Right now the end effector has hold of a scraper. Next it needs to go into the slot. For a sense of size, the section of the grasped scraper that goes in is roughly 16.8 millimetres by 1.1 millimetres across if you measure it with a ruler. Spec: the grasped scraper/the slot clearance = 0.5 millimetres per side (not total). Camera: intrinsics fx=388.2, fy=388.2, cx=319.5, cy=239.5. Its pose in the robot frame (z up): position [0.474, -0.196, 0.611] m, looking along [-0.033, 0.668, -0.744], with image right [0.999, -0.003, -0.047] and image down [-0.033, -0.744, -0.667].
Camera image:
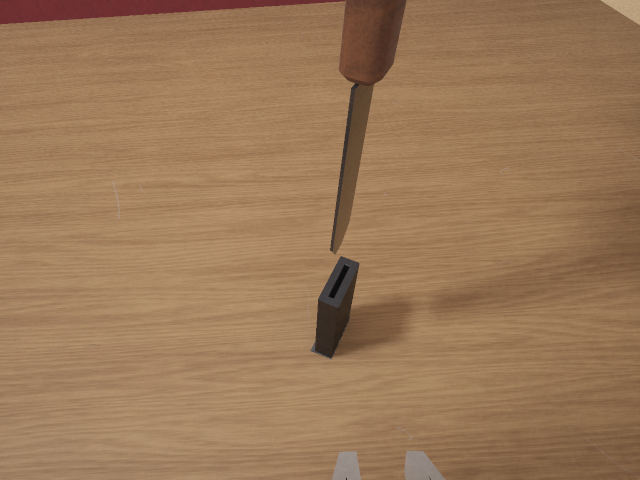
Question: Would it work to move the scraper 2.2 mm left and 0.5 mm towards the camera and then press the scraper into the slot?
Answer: Not yet. That move goes the wrong way. Move the scraper 2.2 mm right and 0.5 mm towards the camera. Then push it straight in.
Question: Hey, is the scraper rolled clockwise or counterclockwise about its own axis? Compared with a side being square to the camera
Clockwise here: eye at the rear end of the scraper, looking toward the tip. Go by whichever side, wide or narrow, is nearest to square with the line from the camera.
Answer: clockwise
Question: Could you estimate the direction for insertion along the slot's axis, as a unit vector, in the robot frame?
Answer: [-0.08, 0.04, -1.00]
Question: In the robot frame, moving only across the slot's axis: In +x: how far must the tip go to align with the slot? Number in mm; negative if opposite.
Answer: 2.1
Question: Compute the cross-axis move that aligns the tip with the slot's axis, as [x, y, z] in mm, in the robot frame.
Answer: [2.1, -0.8, -0.2]
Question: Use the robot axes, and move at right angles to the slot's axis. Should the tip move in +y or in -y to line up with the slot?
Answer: -y
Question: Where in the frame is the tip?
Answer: (338, 248)
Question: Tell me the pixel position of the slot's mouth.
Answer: (339, 280)
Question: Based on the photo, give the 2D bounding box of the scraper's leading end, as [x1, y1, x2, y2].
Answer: [334, 242, 341, 254]
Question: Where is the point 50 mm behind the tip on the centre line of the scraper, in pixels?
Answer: (355, 139)
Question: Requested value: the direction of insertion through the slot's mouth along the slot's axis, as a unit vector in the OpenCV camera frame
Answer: [-0.04, 0.64, 0.77]
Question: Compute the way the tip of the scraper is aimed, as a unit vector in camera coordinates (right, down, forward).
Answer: [-0.06, 0.64, 0.77]
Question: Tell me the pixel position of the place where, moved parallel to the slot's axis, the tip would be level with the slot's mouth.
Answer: (334, 279)
